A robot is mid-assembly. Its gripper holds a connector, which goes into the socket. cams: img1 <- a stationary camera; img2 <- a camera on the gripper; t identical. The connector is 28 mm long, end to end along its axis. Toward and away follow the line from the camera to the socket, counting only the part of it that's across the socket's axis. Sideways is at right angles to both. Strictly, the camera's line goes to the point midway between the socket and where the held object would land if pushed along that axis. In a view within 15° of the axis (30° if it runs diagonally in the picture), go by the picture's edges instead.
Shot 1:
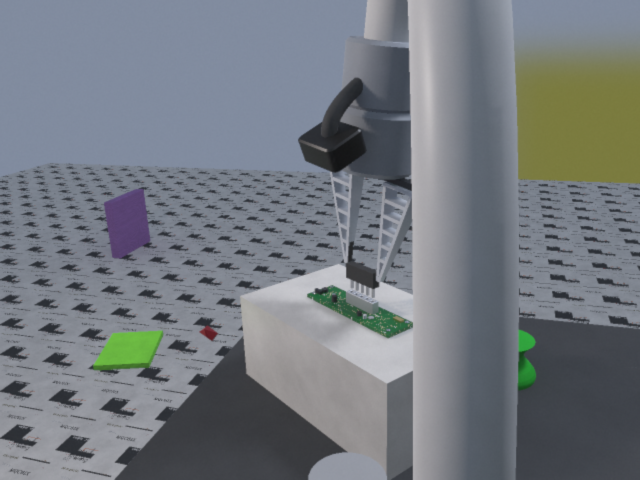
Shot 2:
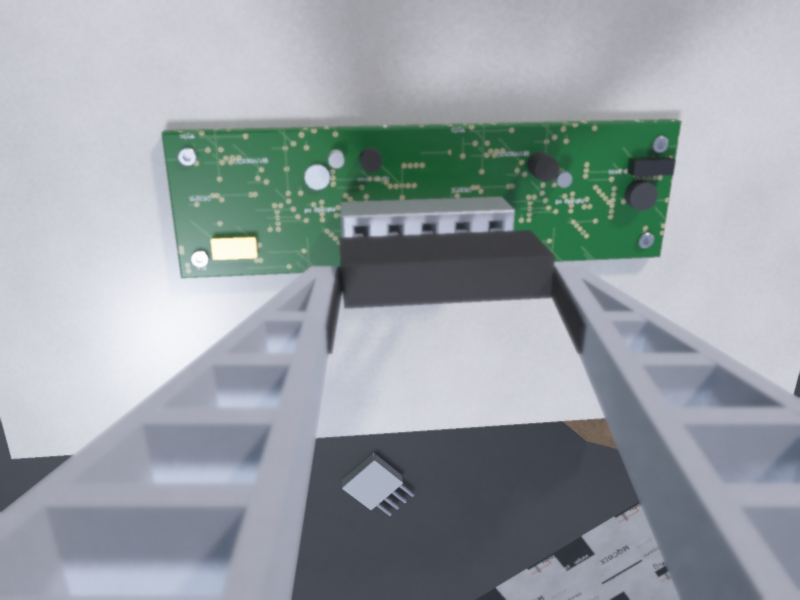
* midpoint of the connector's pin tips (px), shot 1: (362, 292)
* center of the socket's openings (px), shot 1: (361, 296)
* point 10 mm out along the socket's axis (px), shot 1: (361, 287)
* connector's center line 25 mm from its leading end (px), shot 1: (362, 269)
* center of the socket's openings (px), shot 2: (429, 231)
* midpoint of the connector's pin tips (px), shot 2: (427, 236)
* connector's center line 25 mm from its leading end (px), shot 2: (447, 276)
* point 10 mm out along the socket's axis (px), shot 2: (436, 244)
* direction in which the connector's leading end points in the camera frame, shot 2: [-0.12, -0.39, 0.91]
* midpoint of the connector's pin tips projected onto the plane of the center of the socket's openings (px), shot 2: (424, 230)
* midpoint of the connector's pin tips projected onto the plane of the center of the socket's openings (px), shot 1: (362, 296)

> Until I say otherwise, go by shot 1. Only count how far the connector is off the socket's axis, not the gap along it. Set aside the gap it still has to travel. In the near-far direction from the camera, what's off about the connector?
It's too near the camera.

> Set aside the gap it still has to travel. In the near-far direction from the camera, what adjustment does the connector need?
Move it farther from the camera.

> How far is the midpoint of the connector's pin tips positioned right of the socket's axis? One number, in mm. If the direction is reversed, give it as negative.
0.8

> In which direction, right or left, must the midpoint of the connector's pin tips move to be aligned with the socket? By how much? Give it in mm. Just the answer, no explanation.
left, 0.8 mm
